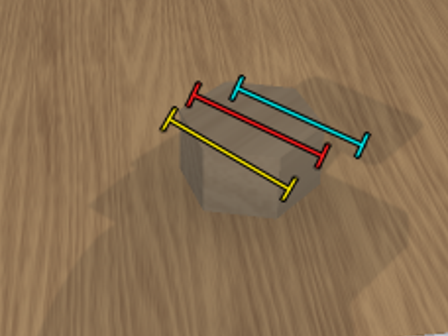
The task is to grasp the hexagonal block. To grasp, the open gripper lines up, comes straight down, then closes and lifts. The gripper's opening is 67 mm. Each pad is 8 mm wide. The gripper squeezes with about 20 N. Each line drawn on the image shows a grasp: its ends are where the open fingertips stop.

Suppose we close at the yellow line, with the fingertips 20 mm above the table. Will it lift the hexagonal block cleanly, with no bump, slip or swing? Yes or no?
Yes
